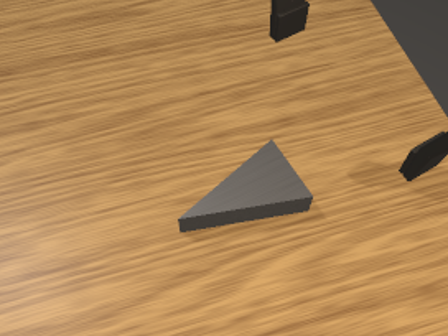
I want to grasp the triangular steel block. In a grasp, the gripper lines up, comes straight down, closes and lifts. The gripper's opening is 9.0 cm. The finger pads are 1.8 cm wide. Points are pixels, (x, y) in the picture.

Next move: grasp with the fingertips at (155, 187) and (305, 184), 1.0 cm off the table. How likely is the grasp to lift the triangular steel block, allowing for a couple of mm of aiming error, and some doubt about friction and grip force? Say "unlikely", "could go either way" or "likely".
could go either way
